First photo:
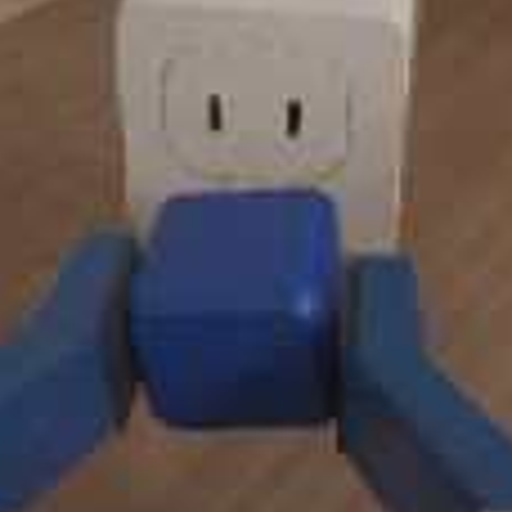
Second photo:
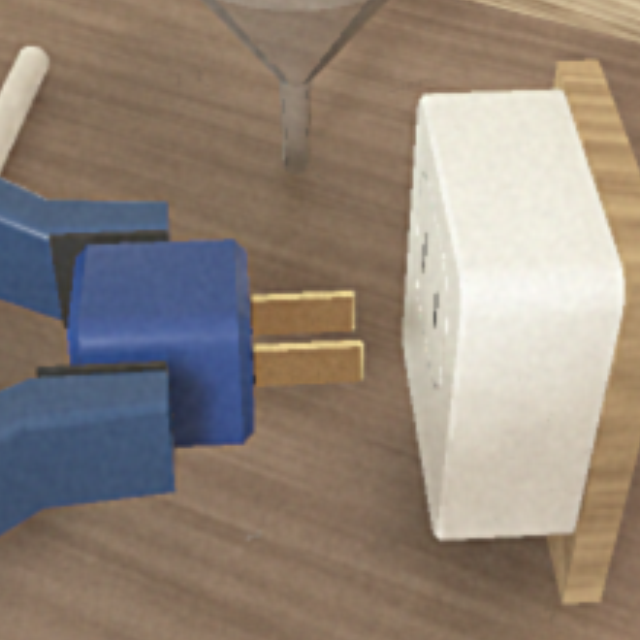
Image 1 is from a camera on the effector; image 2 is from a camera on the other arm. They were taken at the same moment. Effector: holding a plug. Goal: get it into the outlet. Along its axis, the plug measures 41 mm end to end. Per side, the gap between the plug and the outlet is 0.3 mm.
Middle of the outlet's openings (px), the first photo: x=254, y=116
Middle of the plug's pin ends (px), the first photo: x=270, y=189
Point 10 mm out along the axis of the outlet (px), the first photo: x=244, y=149
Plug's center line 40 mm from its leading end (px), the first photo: x=230, y=369
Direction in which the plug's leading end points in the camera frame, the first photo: [0.01, -0.50, 0.87]
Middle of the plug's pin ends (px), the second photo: x=358, y=335
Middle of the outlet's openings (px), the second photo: x=429, y=280
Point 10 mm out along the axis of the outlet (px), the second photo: x=362, y=283
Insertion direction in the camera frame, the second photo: [1.00, -0.05, 0.05]
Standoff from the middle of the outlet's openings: 10.7 mm
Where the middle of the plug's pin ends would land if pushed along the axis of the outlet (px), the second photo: x=430, y=332
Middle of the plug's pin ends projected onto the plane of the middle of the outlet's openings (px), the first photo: x=279, y=153
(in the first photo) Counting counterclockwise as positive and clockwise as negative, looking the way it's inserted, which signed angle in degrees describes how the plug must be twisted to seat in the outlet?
-8°
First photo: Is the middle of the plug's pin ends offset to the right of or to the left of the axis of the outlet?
Right
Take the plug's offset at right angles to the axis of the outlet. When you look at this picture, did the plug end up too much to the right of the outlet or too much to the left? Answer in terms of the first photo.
right
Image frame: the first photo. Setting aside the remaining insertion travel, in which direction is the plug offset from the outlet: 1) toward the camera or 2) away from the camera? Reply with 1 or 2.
2
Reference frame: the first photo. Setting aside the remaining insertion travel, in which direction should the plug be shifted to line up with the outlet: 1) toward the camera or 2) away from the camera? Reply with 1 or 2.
1
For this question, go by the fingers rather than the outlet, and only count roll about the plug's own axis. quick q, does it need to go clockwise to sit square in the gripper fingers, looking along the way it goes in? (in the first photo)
yes
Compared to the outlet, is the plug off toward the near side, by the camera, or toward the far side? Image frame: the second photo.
Toward the far side, 1.5 mm.
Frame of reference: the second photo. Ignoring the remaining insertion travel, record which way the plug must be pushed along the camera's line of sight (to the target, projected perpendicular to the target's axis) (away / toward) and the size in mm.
Toward, 1.5 mm
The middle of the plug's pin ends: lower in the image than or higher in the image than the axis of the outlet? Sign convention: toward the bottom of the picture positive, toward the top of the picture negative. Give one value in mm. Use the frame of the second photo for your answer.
7.6
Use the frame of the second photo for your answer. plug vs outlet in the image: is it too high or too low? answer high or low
low
